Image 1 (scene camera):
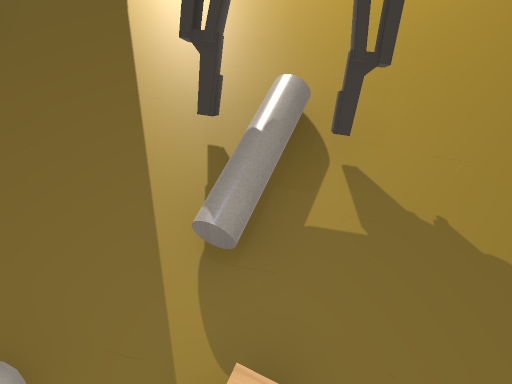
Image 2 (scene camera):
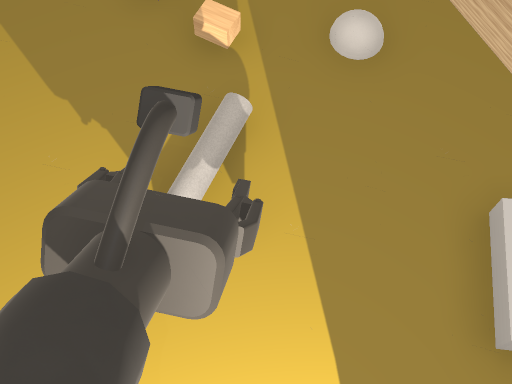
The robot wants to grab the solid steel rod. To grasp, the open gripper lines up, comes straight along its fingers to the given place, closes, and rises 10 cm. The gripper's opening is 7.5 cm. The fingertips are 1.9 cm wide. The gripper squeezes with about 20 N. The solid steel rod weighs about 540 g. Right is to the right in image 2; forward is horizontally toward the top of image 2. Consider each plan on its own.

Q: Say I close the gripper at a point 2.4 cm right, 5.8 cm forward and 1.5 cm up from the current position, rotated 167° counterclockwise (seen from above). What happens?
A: It slips out as the fingers close.

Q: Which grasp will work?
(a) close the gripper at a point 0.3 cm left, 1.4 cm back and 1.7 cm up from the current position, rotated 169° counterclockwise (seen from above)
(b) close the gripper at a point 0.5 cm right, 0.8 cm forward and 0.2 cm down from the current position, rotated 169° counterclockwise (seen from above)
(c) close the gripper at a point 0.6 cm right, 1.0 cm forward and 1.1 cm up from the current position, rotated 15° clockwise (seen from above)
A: (b)

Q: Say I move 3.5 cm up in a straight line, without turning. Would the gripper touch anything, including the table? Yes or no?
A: No

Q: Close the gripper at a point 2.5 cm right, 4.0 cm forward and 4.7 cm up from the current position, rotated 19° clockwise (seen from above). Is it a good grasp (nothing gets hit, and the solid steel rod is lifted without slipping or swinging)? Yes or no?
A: No

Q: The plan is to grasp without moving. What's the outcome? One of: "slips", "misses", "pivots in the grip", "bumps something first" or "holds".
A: pivots in the grip

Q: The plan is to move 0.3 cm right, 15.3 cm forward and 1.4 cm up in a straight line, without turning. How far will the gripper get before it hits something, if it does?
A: About 6.0 cm

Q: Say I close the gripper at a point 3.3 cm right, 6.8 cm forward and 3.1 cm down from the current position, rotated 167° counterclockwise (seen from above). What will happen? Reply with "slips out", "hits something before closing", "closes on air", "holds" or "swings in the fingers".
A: hits something before closing

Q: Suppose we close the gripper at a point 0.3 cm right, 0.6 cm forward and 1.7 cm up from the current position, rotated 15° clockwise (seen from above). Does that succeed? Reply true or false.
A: false

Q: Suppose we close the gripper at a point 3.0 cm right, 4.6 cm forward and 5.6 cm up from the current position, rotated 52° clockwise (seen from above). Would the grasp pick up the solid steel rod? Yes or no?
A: No
